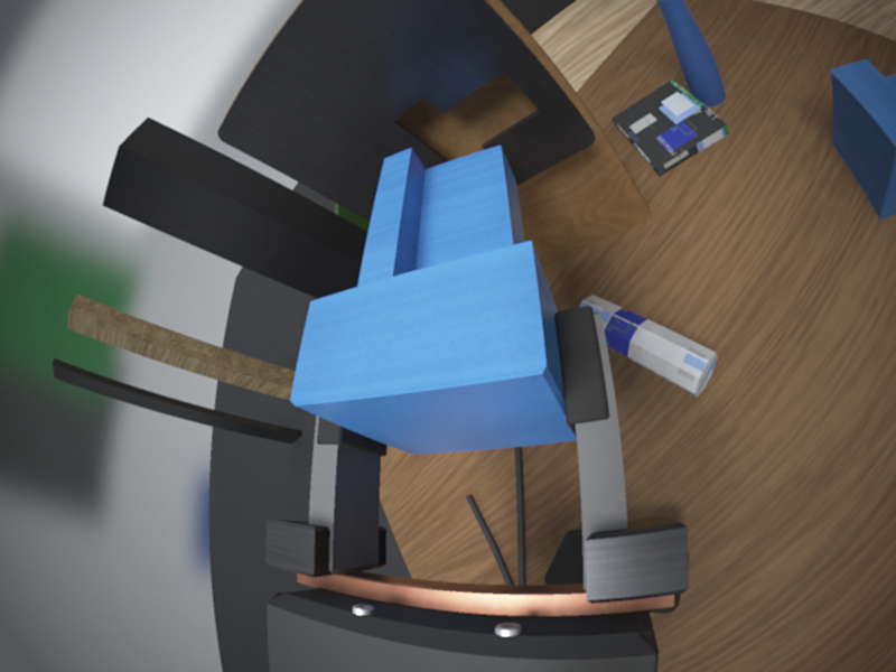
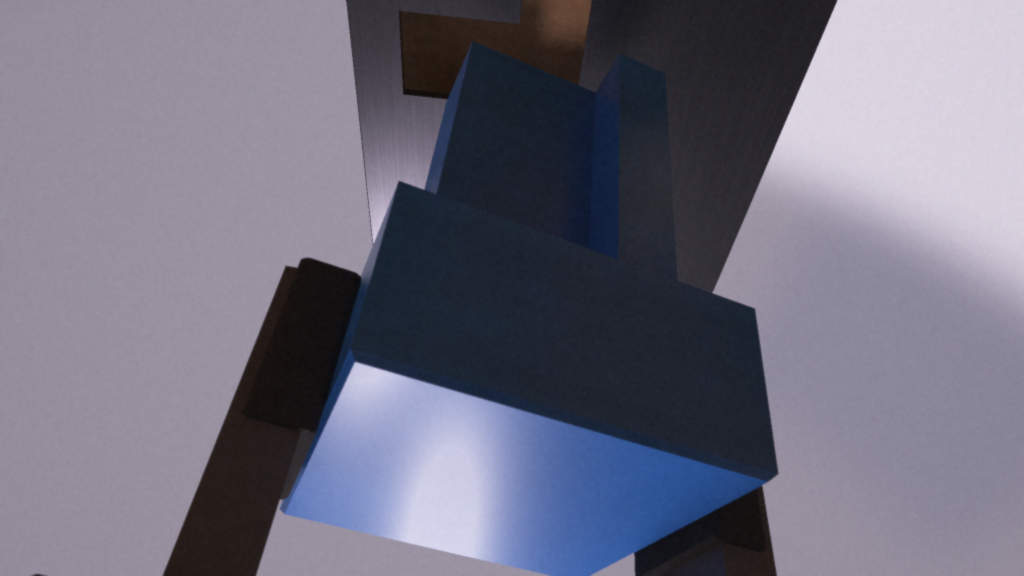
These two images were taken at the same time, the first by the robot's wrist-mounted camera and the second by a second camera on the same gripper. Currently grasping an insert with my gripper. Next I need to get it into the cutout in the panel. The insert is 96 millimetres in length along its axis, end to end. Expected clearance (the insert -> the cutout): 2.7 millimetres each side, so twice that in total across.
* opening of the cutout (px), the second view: (490, 64)
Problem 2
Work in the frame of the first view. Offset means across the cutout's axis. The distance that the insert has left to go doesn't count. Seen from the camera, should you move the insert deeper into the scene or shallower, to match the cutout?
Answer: Shallower
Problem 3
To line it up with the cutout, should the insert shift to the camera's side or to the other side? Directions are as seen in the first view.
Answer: the camera's side
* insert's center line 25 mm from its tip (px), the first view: (457, 224)
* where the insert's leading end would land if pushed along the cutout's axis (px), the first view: (456, 146)
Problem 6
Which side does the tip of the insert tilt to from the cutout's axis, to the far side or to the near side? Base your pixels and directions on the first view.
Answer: far side
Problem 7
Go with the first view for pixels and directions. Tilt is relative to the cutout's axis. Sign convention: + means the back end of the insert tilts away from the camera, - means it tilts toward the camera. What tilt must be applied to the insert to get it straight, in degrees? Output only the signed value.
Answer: +3
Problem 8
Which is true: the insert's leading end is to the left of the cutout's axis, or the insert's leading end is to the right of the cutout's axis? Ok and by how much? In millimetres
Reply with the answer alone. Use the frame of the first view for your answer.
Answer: left, 8.8 mm
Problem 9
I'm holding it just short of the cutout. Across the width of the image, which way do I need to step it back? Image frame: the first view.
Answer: To the right.
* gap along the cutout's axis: 22.2 mm
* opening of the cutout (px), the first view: (476, 123)
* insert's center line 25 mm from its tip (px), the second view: (532, 180)
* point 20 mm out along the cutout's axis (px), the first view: (479, 151)
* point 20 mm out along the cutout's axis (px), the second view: (482, 108)
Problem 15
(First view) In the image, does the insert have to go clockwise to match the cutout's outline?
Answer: No.
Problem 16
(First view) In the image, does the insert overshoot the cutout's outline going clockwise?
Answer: Yes.
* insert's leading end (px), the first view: (457, 179)
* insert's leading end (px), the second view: (541, 107)
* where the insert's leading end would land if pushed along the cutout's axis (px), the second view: (545, 57)
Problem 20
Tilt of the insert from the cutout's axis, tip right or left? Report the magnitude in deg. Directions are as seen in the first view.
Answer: right, 1°
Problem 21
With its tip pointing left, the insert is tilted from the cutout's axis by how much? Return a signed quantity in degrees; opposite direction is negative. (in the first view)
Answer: -1
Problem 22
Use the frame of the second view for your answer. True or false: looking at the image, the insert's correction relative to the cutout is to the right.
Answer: False
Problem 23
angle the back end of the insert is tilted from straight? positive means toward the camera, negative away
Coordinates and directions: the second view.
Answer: -3°
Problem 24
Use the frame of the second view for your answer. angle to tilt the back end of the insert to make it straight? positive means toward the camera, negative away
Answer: +3°
